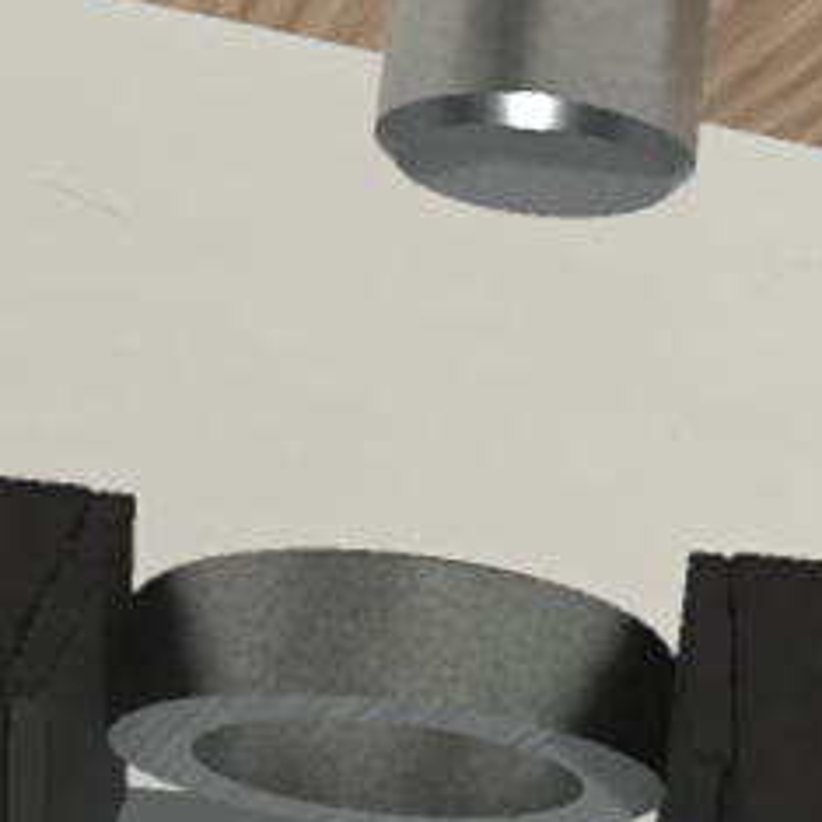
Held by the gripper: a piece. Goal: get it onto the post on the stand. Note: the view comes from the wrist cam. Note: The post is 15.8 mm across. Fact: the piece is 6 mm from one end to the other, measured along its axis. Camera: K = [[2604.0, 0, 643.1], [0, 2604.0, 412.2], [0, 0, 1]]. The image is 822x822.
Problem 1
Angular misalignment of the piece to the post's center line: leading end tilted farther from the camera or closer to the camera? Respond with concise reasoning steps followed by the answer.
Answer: If it were straight, the piece would be seen about 82° from end-on
It's seen about 74° from end-on
Its tail end leans 82 - 74 = 8° closer to the camera, so its leading end points farther from the camera
So: farther
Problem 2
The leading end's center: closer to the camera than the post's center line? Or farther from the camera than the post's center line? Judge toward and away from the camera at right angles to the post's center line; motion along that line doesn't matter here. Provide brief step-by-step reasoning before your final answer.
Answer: Leading end at x=404, y=635, post at x=532, y=173
Gap along the axis ≈ 23.5 mm
Pushed straight on, it lands at x=462, y=144
Its miss has a component of 20.5 px closer to the camera
Scale that way ≈ 6.71 px/mm
Offset = 20.5 / 6.71 = 3.1 mm
So: closer
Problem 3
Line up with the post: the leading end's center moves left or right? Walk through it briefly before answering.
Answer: Leading end at x=404, y=635, post at x=532, y=173
Gap along the axis ≈ 23.5 mm
Pushed straight on, it lands at x=462, y=144
Its miss has a component of 73.3 px left
Scale that way ≈ 20.95 px/mm
Offset = 73.3 / 20.95 = 3.5 mm
So: right
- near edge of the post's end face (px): x=540, y=127
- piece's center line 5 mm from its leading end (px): x=391, y=743
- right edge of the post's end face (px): x=671, y=189
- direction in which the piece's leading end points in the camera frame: [0.08, -0.93, 0.37]
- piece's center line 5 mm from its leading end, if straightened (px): x=391, y=746
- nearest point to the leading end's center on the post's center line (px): x=479, y=653
